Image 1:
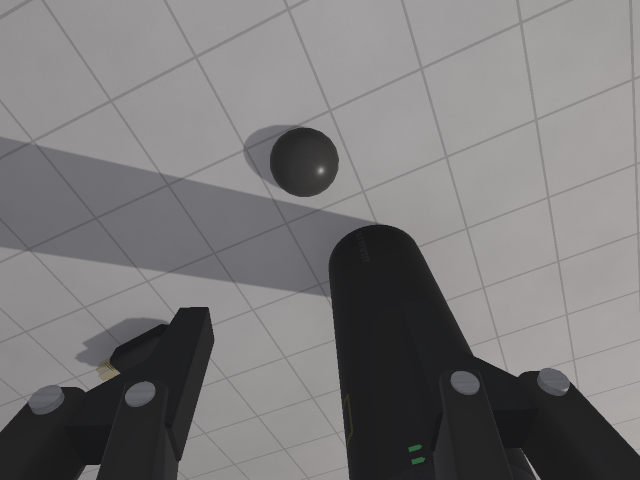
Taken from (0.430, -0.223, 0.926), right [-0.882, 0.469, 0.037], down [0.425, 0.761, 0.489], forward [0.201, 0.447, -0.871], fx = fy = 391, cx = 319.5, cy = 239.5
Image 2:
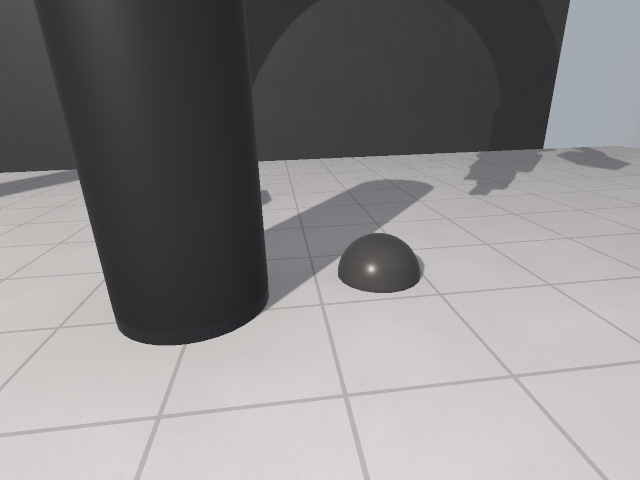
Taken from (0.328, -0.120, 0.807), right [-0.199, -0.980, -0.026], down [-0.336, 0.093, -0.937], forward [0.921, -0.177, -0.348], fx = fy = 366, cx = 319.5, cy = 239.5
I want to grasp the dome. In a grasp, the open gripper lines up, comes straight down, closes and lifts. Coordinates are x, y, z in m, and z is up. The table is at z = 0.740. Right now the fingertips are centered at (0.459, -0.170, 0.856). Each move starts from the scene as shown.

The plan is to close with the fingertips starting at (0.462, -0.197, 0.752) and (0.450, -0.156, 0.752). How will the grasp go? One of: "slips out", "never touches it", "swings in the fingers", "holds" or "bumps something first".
slips out

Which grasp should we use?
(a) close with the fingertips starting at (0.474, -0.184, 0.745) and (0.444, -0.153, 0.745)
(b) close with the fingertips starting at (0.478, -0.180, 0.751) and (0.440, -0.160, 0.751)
(a)
